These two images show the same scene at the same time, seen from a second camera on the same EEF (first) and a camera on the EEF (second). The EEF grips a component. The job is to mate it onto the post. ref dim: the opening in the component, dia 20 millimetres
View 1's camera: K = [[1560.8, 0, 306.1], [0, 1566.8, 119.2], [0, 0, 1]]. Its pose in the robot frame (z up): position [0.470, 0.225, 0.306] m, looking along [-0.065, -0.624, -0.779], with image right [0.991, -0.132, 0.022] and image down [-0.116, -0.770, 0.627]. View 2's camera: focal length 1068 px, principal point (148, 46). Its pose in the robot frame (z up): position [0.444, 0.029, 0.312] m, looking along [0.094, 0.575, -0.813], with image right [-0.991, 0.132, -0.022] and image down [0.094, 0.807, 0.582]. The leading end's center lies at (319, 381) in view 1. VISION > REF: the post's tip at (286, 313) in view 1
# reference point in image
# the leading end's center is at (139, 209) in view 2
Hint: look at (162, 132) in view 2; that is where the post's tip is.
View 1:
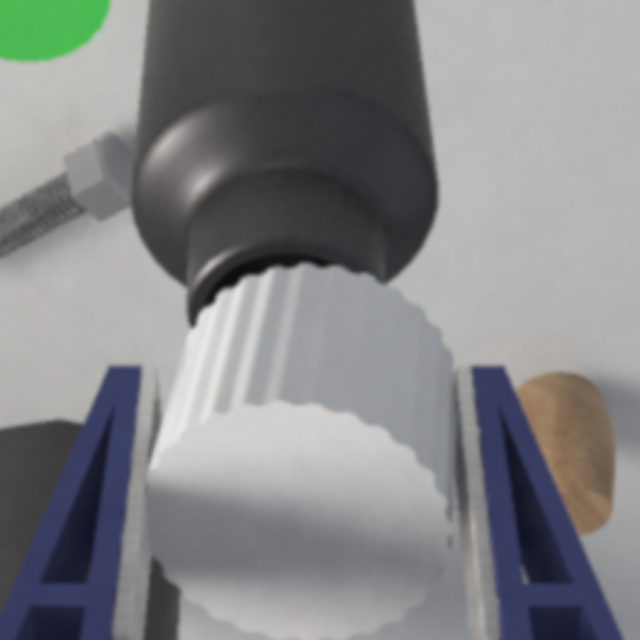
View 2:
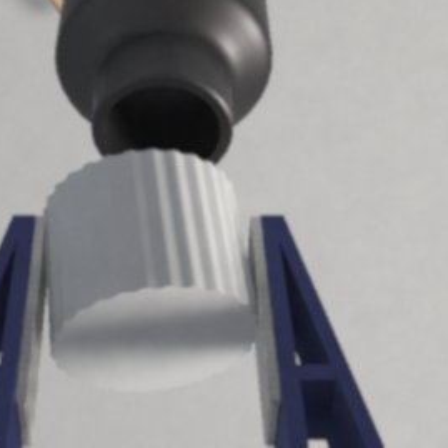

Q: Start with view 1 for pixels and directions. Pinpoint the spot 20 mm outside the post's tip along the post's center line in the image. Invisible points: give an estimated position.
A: (289, 485)

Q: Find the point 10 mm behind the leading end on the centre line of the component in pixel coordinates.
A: (306, 456)

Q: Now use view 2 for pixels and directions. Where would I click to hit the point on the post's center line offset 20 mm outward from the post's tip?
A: (160, 243)

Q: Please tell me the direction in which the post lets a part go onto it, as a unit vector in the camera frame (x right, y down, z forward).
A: [0.02, -0.58, 0.81]

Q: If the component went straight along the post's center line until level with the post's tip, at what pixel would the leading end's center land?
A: (141, 149)

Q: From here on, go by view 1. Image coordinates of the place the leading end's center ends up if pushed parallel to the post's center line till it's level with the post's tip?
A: (315, 289)

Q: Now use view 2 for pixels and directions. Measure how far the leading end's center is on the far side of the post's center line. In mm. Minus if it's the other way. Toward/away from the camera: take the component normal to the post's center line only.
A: 3.1

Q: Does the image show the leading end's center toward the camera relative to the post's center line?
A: No

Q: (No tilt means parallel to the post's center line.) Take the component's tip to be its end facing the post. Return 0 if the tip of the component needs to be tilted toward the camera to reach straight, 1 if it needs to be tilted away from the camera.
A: 1

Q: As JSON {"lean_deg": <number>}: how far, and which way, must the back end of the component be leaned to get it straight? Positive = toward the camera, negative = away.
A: {"lean_deg": 11}

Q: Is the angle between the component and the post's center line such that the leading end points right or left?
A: Left

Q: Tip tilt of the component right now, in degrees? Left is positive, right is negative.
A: +8°

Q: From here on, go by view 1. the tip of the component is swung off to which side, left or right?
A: right
